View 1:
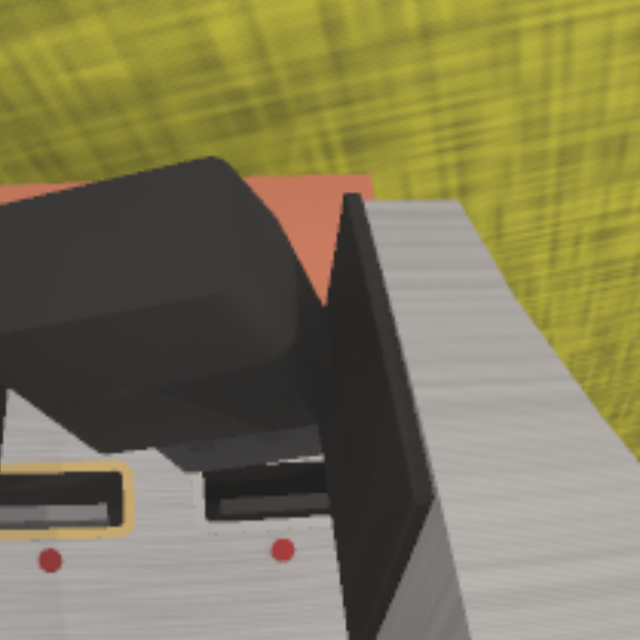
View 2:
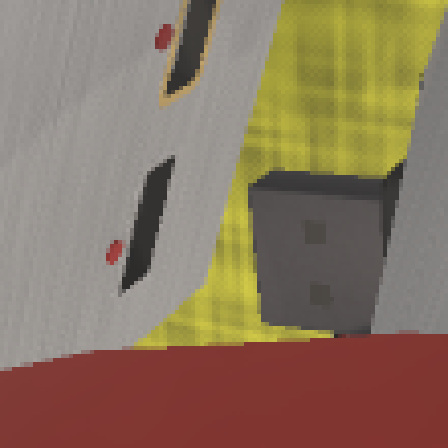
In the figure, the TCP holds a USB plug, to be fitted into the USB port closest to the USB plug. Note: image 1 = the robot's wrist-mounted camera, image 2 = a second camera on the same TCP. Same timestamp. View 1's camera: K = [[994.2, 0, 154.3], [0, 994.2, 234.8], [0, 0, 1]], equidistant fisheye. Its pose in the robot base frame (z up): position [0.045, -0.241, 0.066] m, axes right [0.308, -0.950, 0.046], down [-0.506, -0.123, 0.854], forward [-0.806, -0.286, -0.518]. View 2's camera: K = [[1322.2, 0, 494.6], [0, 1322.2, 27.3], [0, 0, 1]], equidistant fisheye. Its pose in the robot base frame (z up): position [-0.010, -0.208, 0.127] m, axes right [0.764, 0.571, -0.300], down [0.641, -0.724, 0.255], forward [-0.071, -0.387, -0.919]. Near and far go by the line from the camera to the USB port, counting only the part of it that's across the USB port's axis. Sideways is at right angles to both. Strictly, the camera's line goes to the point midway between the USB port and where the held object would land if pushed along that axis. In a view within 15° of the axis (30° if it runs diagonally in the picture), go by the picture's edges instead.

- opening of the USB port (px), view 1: [276, 490]
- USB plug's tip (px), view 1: [257, 437]
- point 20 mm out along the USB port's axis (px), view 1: [313, 405]
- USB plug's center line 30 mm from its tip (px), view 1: [96, 255]
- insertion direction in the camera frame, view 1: [-0.01, 0.52, 0.85]
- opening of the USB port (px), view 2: [146, 225]
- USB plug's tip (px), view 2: [264, 246]
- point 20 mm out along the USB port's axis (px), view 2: [358, 334]
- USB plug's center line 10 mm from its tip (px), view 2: [379, 258]
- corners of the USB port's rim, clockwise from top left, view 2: [145, 173], [177, 151], [148, 273], [117, 297]
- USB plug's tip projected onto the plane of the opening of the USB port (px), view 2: [162, 193]
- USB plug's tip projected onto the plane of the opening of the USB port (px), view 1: [245, 476]

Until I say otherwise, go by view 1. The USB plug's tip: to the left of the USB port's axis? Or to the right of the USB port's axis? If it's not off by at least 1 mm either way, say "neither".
left

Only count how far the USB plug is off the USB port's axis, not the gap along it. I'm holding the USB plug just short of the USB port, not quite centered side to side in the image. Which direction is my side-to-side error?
Leftward.

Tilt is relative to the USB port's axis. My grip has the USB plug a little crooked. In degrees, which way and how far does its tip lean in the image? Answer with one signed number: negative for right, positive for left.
-20°

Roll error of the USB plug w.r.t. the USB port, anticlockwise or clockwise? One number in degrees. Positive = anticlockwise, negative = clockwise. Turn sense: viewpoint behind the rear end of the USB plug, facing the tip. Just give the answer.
-2

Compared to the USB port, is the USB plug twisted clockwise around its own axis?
yes

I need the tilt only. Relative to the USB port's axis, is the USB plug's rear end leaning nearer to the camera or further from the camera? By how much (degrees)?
nearer, 9°
